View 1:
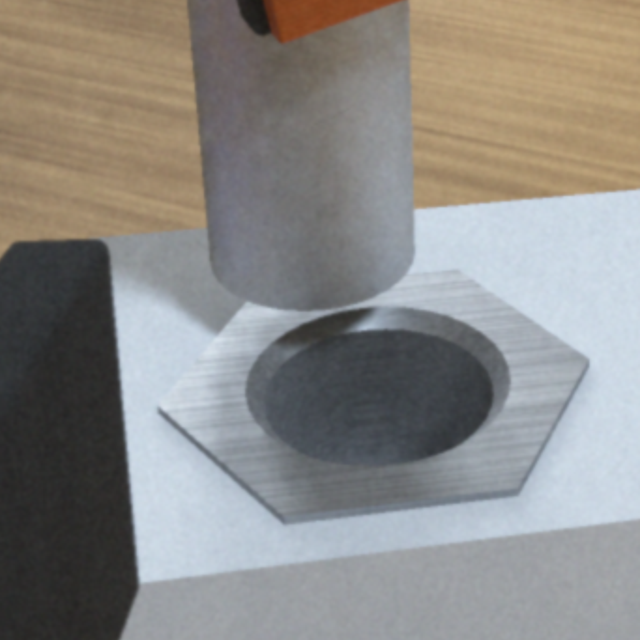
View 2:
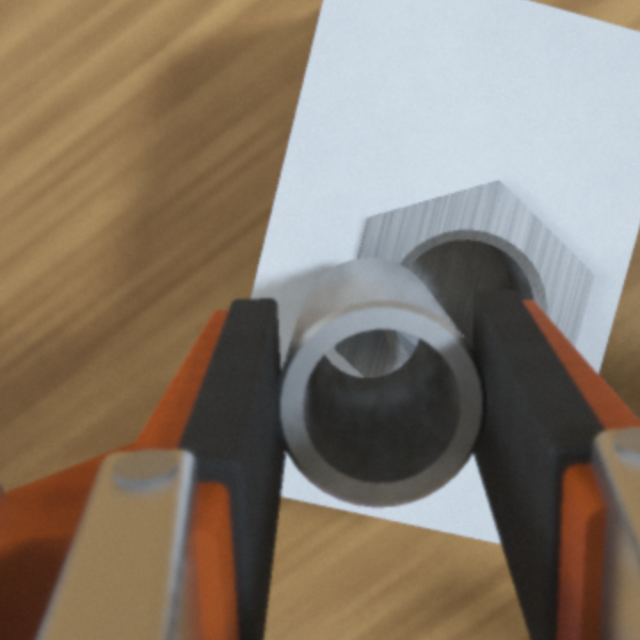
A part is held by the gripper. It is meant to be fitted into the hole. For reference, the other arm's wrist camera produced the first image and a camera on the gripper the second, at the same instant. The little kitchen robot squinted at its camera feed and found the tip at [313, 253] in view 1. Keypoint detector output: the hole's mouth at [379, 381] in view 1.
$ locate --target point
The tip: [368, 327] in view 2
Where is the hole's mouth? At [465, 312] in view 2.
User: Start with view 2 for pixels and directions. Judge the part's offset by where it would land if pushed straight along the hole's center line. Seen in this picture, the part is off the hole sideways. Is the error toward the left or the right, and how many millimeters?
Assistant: Toward the left, 17 mm

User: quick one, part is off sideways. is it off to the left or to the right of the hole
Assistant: to the left

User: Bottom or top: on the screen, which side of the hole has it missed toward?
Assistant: bottom
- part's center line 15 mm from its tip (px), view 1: [307, 142]
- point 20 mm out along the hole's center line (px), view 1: [373, 231]
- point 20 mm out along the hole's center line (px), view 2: [483, 331]
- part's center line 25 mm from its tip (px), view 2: [373, 357]
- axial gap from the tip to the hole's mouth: 7 mm
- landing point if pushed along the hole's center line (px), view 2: [367, 320]
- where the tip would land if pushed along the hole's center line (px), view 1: [316, 303]

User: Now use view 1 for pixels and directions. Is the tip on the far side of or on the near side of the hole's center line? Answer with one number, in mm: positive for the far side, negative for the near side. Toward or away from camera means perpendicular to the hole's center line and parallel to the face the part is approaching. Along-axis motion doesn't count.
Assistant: 16
